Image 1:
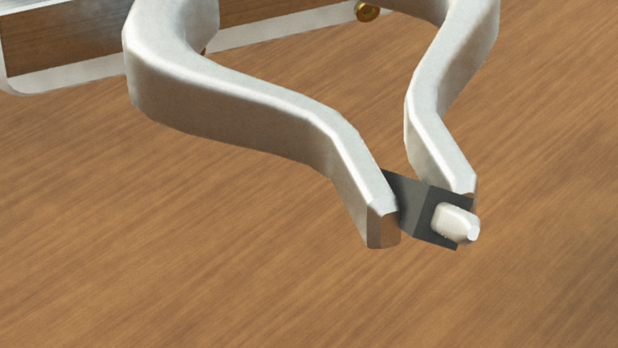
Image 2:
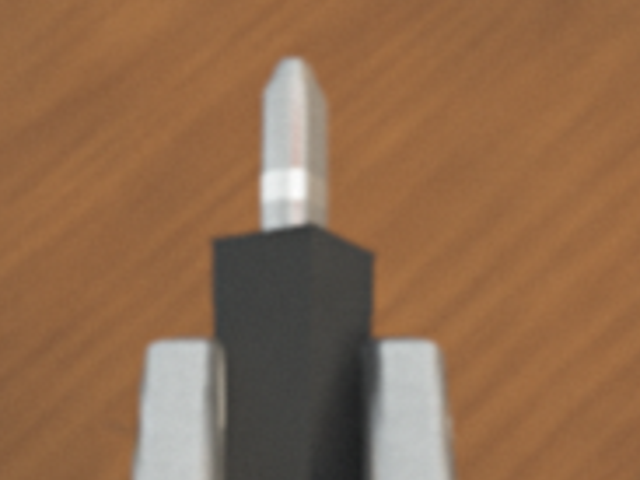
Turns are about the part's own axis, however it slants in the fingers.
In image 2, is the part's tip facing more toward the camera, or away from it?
Away

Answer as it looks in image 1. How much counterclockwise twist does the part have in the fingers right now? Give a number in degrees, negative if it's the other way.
-31

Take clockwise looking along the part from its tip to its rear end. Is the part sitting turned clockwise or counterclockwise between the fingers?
Clockwise
